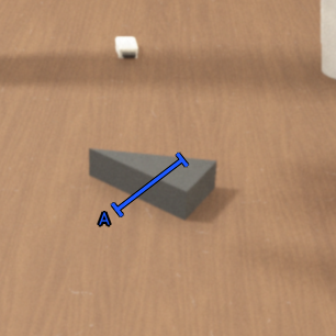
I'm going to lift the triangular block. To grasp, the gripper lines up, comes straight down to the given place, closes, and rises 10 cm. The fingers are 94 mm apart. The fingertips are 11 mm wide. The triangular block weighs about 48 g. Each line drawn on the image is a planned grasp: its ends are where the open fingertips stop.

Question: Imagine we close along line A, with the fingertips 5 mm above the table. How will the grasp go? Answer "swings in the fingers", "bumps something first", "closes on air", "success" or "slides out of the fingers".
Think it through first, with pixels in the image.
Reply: Open fingertips: [117, 209] and [182, 159]
Way in: clear.
The fingers overlap it by 16 mm from their tips.
Width at the pads: 34 mm
Once gripped, the pads press on it about 15° from head-on.
Weight: about 48 g
Center of mass: [162, 180], 9 mm horizontally from the middle of where it's gripped
The pads can hold that.
Answer: success
